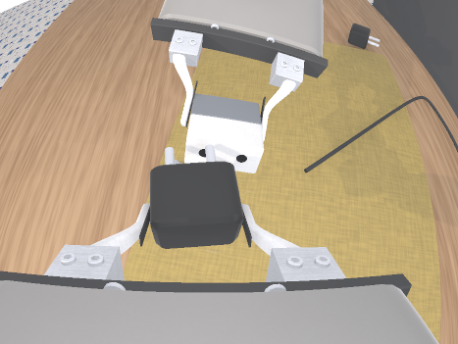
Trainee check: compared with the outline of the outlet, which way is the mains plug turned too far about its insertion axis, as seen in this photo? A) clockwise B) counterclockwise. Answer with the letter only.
B
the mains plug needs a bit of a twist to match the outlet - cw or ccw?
cw
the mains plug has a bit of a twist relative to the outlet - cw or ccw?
ccw
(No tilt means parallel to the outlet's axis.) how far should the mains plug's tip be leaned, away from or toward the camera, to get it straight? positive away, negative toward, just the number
+5°
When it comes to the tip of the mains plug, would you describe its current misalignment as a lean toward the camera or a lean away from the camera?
Toward
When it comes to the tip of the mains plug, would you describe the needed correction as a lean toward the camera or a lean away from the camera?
Away
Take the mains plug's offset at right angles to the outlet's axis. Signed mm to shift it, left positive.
-16.6 mm
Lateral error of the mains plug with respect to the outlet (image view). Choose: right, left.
Left
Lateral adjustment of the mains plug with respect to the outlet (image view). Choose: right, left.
Right
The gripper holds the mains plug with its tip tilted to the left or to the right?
The tip is tilted to the left.
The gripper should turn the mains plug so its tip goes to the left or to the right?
So the tip goes to the right.
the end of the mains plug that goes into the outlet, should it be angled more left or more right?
right
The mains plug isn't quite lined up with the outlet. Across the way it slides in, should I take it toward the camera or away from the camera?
away
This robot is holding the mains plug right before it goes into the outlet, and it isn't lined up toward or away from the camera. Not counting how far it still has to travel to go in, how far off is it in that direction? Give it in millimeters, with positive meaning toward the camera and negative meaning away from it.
+7.1 mm
